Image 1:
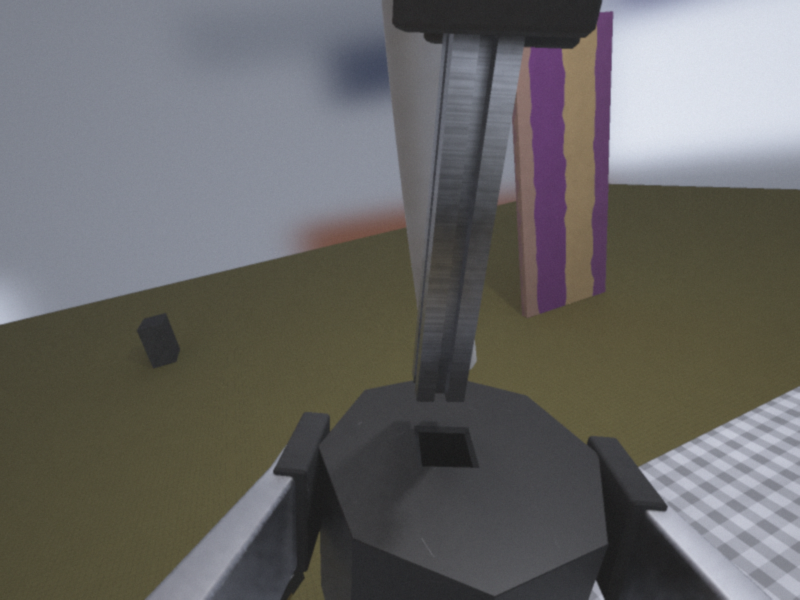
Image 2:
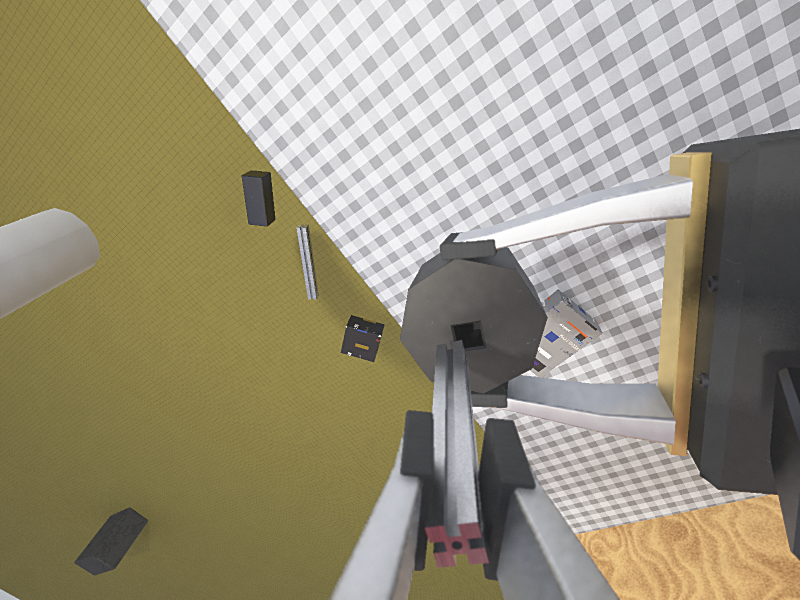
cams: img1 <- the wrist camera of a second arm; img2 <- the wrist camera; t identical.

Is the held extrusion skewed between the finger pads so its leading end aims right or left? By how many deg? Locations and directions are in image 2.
right, 2 deg

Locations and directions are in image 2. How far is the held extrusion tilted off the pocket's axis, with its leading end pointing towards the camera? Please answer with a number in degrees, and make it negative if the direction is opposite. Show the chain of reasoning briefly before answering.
If it were straight, the held extrusion would be seen about 26° from end-on
It's seen about 25° from end-on
Its back end leans 26 - 25 = 1° towards the camera, so its leading end points away from the camera
So: -1

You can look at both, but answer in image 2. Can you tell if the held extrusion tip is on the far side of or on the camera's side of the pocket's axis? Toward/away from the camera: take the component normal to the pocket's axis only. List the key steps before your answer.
Image 2: leading end at [452, 354], pocket at [468, 336]
Image 1: leading end at [436, 386], pocket at [444, 445]
Let g be the gap along the axis, d the offset away from image 2's camera, and s the offset to the right in image 2
s ≈ -5.6 mm
In image 2 it looks 7.2 mm out along the axis: 0.39 g + 0.92 d + 0.04 s = 7.2
In image 1 it looks 11.7 mm out along the axis: 0.76 g + 0.04 d - 0.65 s = 11.7
Solving: g = 10.4 mm, d = 3.7 mm
So: far side

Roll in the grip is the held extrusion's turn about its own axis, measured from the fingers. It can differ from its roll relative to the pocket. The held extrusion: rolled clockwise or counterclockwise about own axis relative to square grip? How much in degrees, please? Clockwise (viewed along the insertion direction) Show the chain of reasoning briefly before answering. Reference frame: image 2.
Across its leading end, its midline runs from [439, 356] to [464, 351]
Square in the fingers, that would run from [439, 352] to [465, 355]
So it's rolled about 19° counterclockwise
So: counterclockwise, 19 deg
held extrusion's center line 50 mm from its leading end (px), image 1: [468, 141]
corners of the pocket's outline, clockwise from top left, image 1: [418, 428], [464, 429], [473, 464], [422, 462]
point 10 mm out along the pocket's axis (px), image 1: [449, 406]
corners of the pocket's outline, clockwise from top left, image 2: [453, 326], [479, 322], [483, 346], [458, 350]
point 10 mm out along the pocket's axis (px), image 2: [467, 346]
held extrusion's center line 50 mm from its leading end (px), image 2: [454, 430]
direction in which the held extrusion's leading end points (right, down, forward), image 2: [0.13, -0.31, 0.94]
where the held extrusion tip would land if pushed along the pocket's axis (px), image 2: [453, 343]
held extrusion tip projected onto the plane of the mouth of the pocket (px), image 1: [432, 425]

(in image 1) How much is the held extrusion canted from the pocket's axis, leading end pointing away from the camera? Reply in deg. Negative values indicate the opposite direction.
4
